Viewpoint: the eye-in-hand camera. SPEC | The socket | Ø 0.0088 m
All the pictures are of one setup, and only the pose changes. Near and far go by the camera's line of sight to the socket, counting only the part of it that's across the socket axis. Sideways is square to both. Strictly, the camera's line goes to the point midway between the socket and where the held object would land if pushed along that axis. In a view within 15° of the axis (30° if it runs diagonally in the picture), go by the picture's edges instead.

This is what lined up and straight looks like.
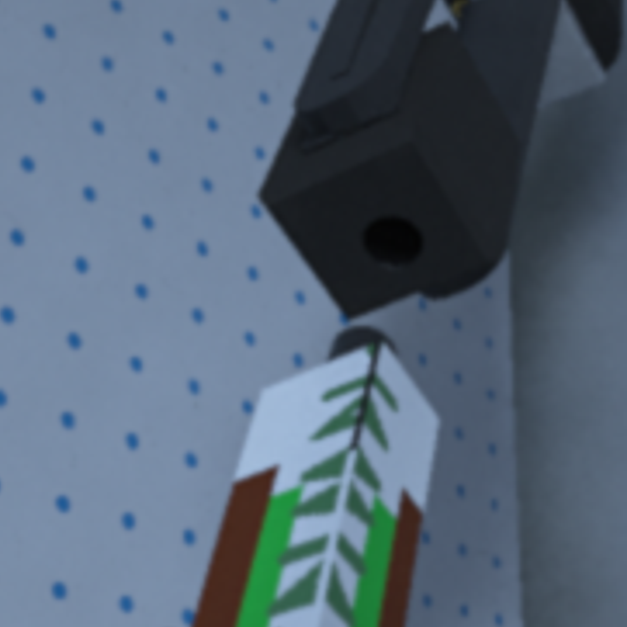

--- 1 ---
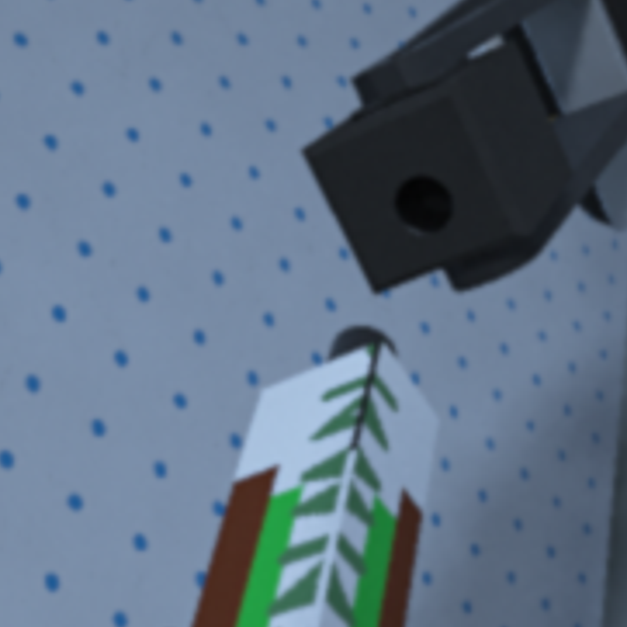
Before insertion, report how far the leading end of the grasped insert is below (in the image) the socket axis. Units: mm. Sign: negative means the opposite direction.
10.6

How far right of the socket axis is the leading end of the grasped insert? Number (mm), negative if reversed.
0.2
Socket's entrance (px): (423, 205)
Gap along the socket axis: 30.5 mm

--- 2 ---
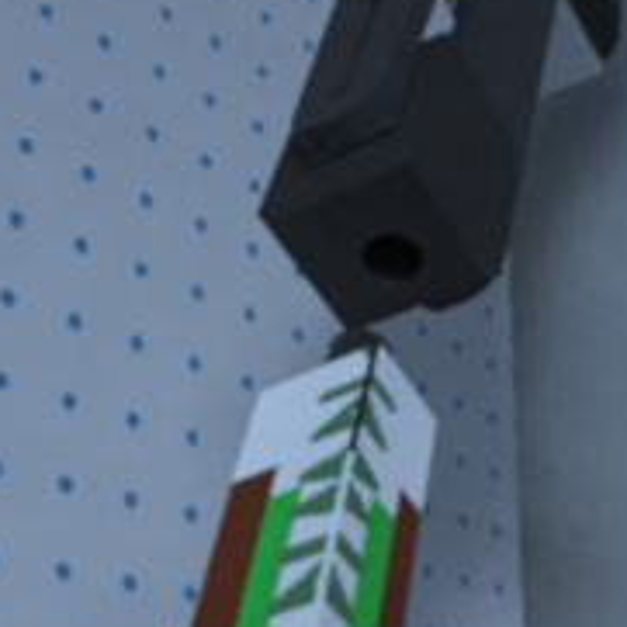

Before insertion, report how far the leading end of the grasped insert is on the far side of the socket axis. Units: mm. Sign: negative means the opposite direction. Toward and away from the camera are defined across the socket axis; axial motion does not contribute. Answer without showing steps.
-3.3

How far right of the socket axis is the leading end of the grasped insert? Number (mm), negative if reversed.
-1.1
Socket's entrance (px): (392, 258)
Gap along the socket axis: 25.4 mm

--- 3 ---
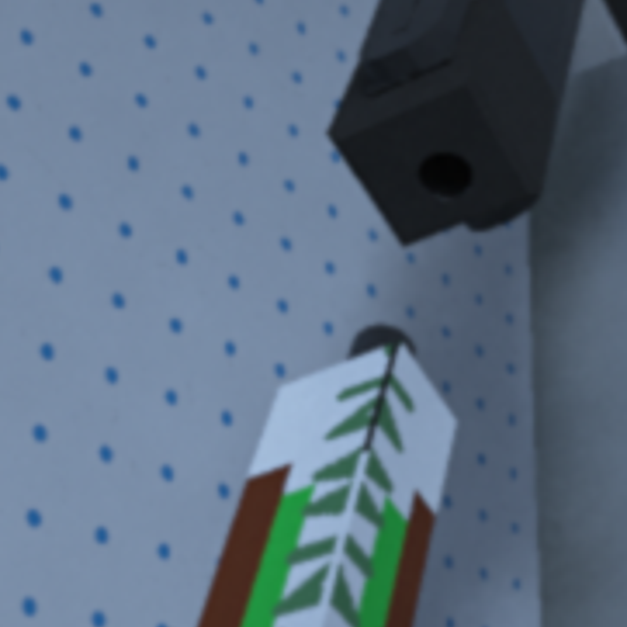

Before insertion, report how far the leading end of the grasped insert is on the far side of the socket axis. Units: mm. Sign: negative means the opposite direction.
-5.8

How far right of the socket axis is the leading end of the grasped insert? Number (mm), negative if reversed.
-2.2
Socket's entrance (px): (445, 175)
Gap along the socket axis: 54.7 mm

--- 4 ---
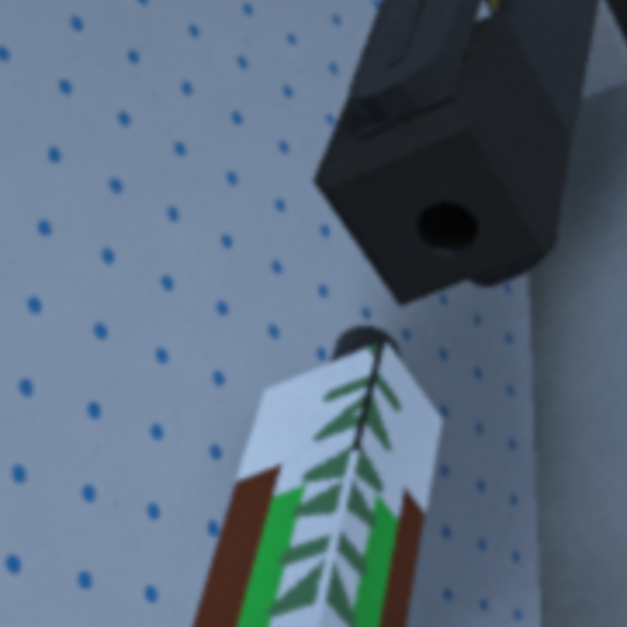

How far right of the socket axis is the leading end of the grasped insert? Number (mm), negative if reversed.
-6.6
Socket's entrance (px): (447, 228)
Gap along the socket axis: 29.2 mm

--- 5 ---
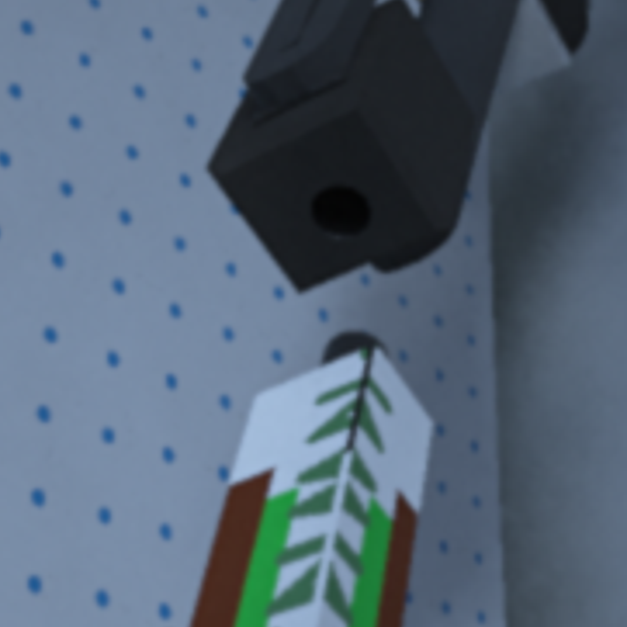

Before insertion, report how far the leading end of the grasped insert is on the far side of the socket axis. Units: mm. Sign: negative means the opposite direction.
3.2

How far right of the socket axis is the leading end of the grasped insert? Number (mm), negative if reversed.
7.7
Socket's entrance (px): (340, 212)
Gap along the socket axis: 26.7 mm

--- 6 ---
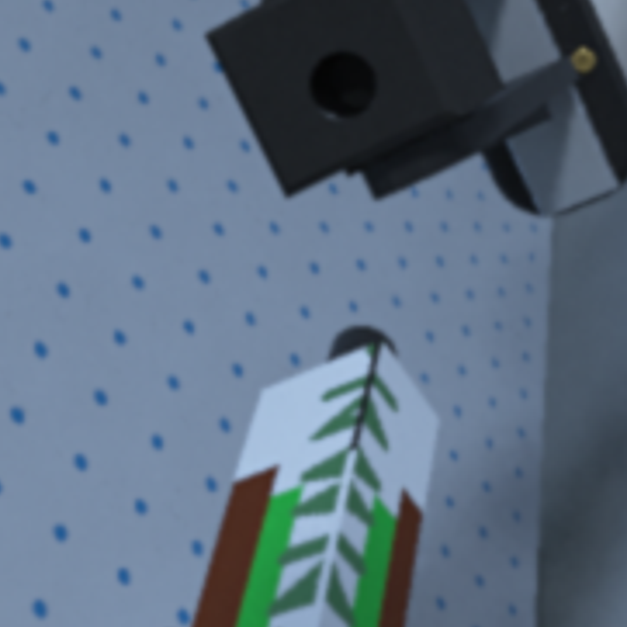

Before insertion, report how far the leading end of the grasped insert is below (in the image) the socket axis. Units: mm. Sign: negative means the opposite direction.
33.9

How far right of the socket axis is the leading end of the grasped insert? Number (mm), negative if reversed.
3.2
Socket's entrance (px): (342, 85)
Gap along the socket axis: 9.1 mm
